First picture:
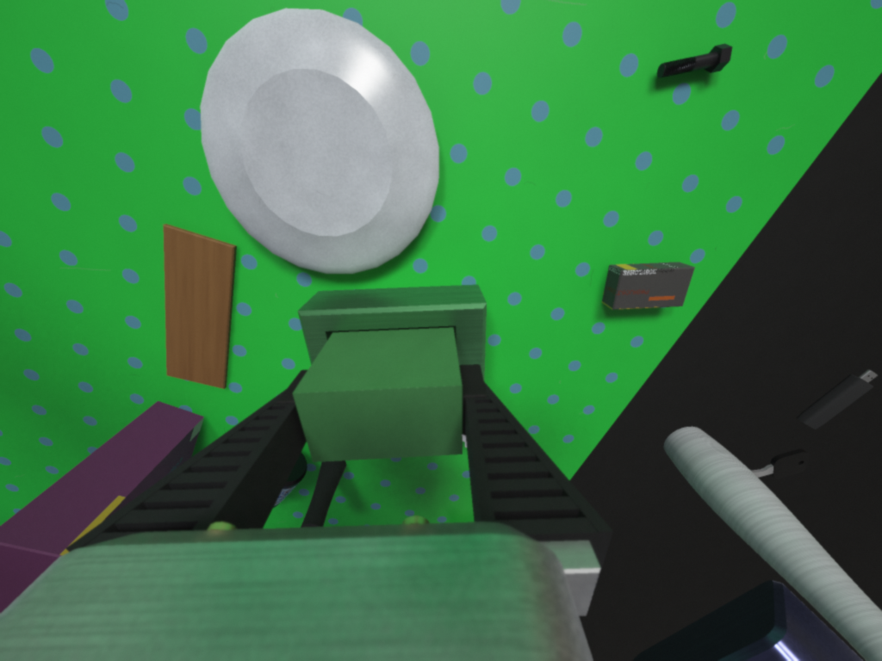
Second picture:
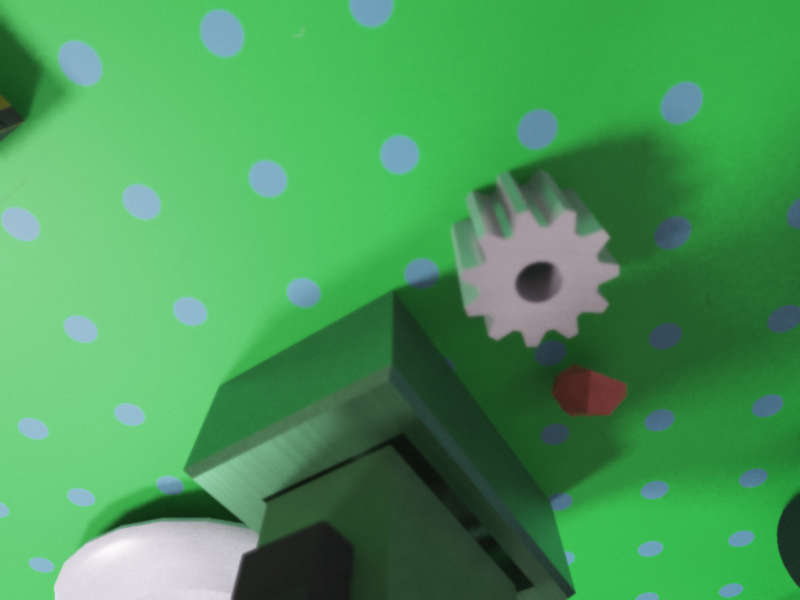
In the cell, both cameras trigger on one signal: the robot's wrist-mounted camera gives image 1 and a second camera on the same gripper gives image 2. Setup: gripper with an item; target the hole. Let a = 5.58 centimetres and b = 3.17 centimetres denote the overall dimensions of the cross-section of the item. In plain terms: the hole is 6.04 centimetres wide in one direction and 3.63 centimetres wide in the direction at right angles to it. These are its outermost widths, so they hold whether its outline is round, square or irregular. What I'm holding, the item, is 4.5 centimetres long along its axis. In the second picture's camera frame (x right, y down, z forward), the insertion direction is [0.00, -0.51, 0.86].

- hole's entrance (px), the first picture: (394, 361)
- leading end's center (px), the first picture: (396, 359)
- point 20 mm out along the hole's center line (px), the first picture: (389, 386)
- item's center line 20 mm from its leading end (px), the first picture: (391, 384)
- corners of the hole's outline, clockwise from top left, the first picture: (325, 331), (455, 325), (456, 389), (339, 394)
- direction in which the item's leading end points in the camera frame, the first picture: [-0.04, -0.42, 0.91]
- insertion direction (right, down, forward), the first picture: [-0.04, -0.42, 0.91]
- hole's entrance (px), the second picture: (406, 545)
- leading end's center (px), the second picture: (398, 546)
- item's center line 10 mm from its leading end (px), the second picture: (398, 587)
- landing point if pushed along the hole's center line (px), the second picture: (398, 545)
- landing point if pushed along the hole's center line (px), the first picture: (396, 359)
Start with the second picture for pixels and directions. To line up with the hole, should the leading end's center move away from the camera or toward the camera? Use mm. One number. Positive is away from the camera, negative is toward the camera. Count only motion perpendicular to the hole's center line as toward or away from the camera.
+0.1
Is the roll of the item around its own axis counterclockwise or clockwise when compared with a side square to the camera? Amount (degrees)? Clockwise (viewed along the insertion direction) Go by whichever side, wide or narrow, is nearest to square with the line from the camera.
33 degrees counterclockwise
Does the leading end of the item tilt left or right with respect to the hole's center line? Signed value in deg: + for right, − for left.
0
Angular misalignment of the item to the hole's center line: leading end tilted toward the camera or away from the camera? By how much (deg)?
0 degrees
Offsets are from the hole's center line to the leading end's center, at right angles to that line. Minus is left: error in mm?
-1.8 mm
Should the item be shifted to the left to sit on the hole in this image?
No
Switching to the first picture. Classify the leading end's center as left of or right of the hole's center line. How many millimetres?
0.6 mm right
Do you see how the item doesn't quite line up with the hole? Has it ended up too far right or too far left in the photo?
It's ended up too far right.
